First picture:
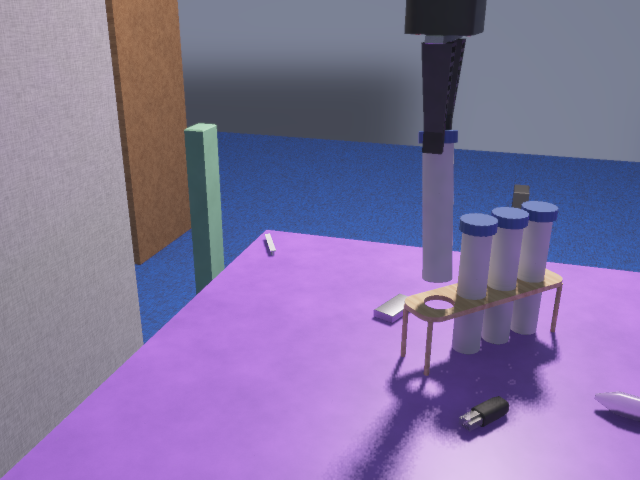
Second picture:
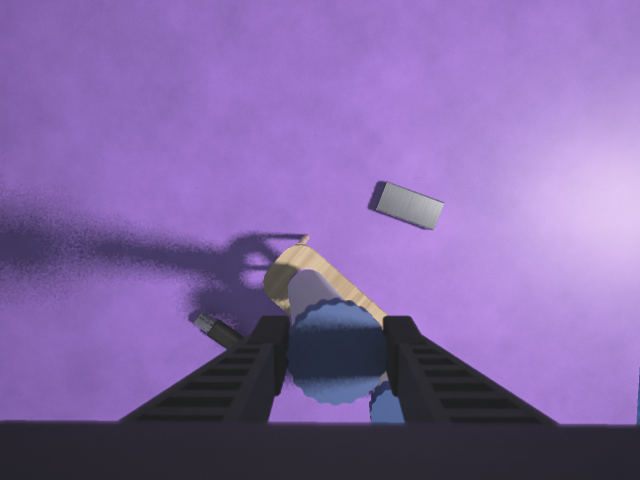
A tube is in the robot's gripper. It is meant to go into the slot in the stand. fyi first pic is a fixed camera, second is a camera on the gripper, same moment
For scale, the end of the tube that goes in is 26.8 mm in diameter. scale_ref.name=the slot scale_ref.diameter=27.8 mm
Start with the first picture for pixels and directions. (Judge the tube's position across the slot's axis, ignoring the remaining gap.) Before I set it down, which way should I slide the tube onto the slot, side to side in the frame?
Right
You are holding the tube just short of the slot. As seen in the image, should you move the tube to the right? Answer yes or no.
Yes
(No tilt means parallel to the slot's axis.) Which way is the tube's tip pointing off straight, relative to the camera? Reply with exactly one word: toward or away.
toward
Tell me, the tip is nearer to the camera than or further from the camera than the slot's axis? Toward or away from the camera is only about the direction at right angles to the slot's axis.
further
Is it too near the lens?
No
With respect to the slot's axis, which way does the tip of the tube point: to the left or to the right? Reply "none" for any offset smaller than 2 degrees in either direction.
right
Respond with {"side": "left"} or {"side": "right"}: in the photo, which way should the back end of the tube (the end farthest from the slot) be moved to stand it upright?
{"side": "right"}
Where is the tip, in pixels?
(437, 279)
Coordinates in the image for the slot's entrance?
(439, 302)
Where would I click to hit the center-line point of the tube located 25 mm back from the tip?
(437, 252)
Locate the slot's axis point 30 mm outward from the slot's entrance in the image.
(441, 272)
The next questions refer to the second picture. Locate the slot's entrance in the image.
(307, 288)
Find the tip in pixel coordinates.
(308, 290)
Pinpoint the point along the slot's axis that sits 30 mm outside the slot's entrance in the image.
(302, 299)
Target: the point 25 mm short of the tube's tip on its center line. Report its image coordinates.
(311, 296)
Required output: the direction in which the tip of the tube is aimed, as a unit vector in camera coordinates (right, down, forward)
[-0.12, -0.04, 0.99]
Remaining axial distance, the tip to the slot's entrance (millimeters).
20.8 mm
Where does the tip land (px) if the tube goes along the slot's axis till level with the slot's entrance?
(311, 282)
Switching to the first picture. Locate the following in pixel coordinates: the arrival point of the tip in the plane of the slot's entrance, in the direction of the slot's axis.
(435, 300)
